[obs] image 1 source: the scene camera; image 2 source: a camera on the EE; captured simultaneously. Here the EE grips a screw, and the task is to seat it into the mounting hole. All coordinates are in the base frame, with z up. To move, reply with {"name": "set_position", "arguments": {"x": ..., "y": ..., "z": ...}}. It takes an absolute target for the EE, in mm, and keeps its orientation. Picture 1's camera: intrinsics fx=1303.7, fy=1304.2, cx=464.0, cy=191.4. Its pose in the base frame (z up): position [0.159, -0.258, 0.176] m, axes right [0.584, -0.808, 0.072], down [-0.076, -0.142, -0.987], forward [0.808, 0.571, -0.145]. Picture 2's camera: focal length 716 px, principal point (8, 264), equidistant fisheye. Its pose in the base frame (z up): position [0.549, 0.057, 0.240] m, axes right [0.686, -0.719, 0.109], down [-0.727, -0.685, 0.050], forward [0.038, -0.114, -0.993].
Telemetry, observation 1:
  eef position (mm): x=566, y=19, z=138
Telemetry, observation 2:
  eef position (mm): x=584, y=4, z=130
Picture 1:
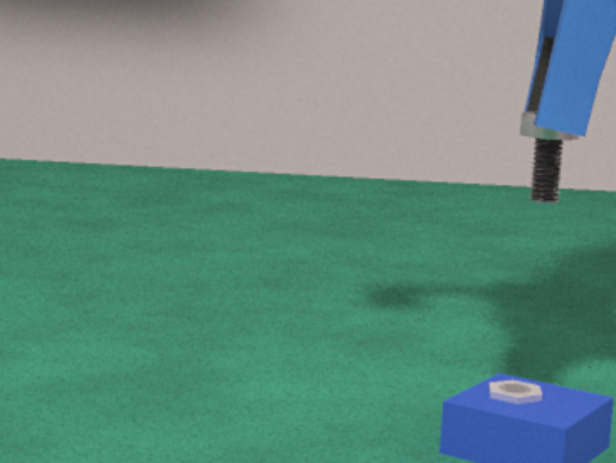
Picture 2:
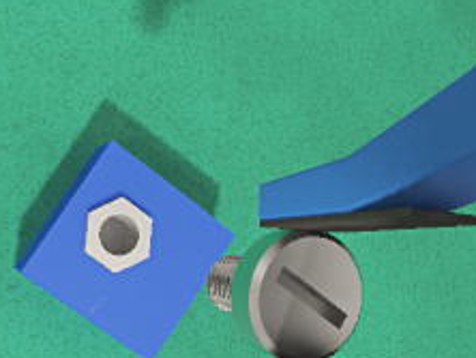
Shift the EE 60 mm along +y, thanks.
{"name": "set_position", "arguments": {"x": 584, "y": 64, "z": 130}}
